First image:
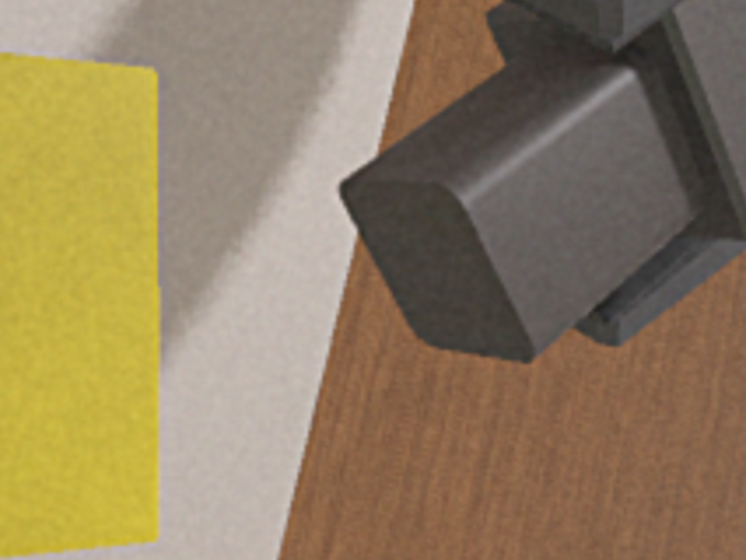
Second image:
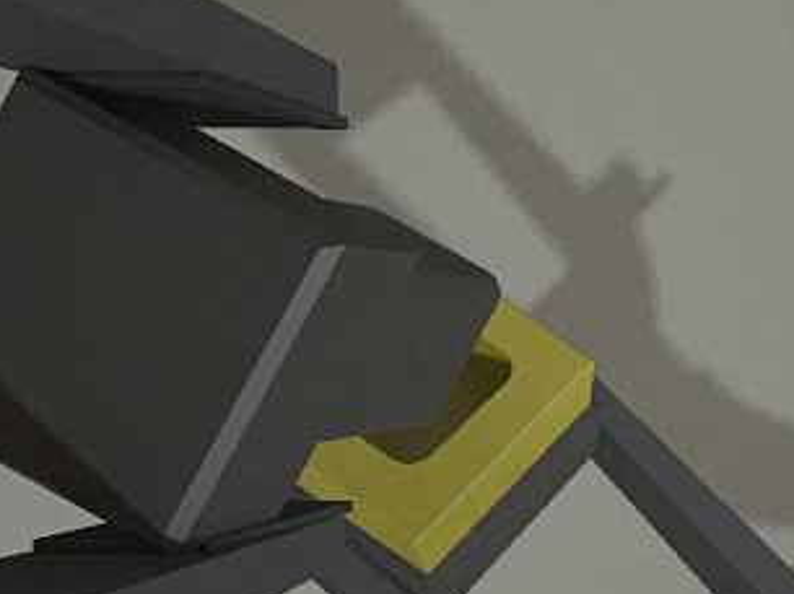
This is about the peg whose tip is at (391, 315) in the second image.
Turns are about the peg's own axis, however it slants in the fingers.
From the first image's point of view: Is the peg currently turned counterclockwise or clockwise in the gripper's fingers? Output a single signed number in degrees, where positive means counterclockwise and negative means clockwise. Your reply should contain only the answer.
29
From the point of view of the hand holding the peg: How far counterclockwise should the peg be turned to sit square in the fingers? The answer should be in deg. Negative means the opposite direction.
29
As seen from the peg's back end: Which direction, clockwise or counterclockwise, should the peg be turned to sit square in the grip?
counterclockwise
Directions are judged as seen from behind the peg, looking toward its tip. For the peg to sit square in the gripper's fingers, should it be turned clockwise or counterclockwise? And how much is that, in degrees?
29° counterclockwise
